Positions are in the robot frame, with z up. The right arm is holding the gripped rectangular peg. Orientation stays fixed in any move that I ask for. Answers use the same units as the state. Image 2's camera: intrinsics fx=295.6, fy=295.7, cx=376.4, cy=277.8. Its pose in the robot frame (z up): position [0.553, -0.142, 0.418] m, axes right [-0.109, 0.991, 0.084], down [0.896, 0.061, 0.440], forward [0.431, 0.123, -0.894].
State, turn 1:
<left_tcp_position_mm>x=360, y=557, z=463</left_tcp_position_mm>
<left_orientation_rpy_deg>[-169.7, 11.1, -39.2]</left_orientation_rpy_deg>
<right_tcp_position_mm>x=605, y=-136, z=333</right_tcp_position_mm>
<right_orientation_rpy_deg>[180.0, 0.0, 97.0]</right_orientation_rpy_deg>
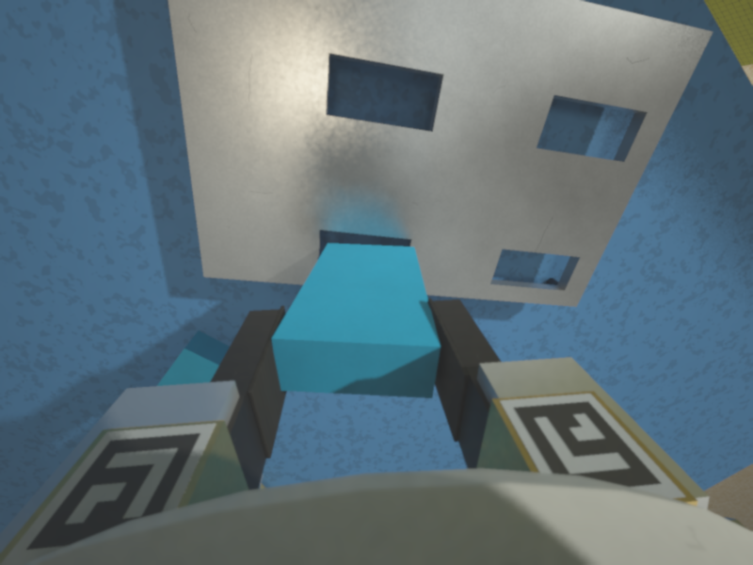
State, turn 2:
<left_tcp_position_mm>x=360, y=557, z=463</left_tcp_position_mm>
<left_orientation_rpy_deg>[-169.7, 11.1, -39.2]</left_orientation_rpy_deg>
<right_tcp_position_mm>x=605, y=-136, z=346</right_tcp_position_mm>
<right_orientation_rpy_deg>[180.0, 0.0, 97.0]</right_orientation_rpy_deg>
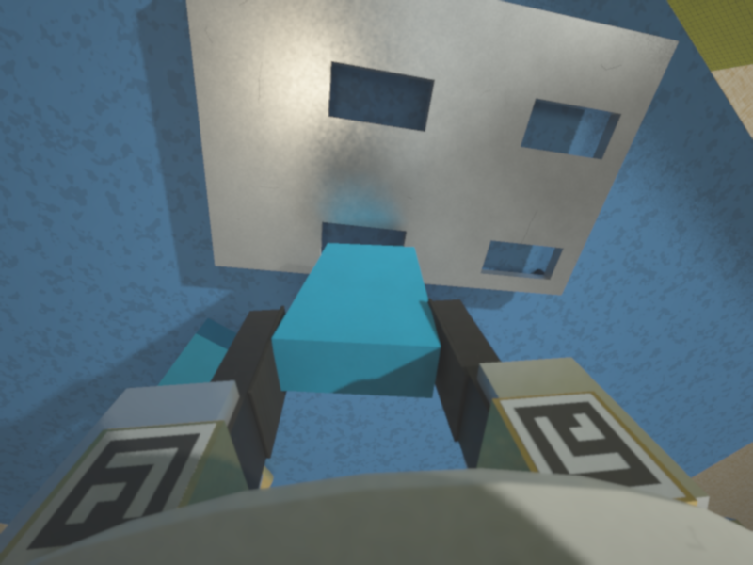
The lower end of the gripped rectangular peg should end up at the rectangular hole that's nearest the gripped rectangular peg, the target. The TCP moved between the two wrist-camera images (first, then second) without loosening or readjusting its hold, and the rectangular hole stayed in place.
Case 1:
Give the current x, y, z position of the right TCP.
x=605, y=-136, z=346
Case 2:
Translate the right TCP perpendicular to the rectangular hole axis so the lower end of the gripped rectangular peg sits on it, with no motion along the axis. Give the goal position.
x=603, y=-139, z=346
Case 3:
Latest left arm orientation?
[-169.7, 11.1, -39.2]
